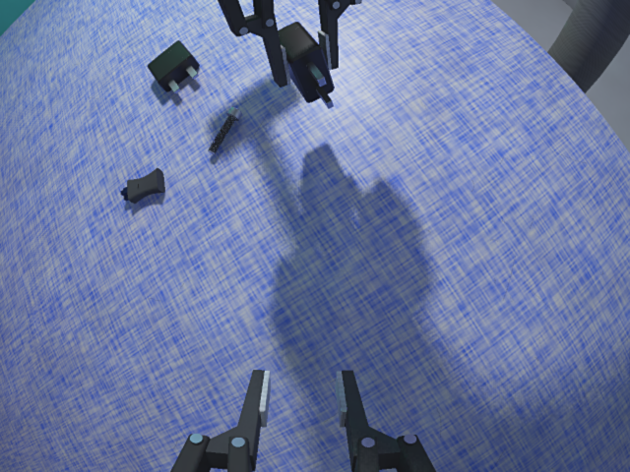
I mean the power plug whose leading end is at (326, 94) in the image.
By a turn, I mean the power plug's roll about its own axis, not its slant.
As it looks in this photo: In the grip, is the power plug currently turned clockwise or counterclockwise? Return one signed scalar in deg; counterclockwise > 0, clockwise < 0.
15
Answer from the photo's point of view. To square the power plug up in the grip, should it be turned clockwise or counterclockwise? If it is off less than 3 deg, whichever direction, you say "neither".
clockwise
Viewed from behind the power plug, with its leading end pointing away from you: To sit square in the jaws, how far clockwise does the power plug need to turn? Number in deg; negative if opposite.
-15
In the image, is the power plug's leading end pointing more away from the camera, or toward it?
toward
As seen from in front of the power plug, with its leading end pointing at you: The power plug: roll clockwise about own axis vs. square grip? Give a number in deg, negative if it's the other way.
-15
